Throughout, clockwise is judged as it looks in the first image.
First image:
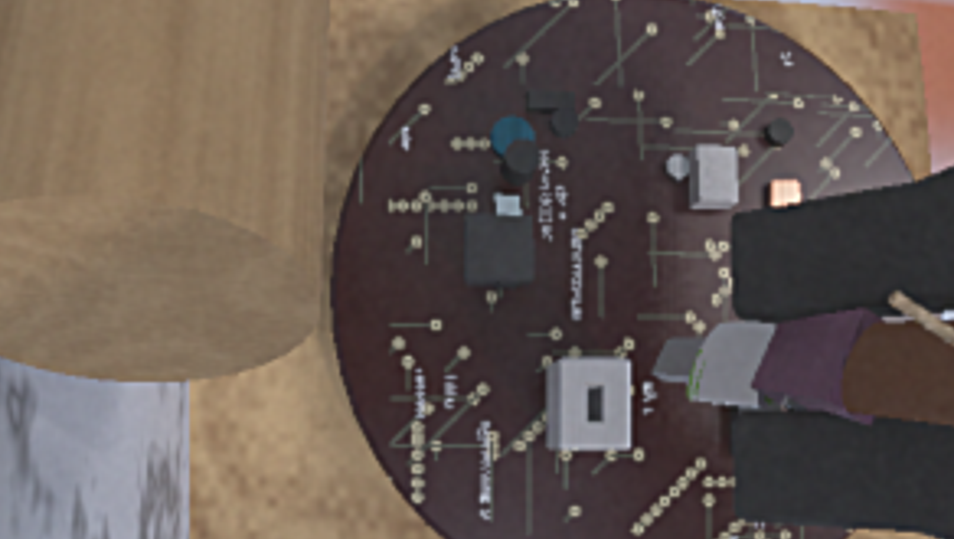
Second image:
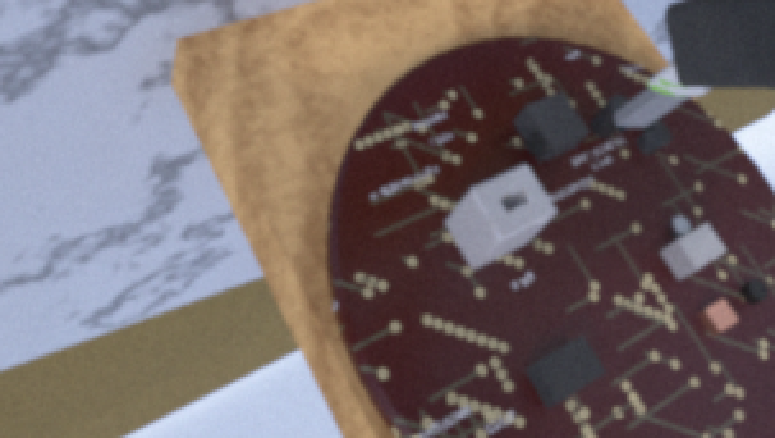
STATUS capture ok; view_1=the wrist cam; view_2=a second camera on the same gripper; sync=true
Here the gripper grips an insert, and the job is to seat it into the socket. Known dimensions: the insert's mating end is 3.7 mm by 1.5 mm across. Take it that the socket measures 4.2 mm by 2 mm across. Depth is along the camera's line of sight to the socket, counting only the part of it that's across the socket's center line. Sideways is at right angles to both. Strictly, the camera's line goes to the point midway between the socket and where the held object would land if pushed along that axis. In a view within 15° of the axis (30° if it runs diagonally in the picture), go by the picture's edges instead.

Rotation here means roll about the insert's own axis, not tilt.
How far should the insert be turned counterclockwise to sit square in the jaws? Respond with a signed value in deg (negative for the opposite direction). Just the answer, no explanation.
+25.7

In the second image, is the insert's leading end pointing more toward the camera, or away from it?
away

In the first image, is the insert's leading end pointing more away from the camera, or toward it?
away
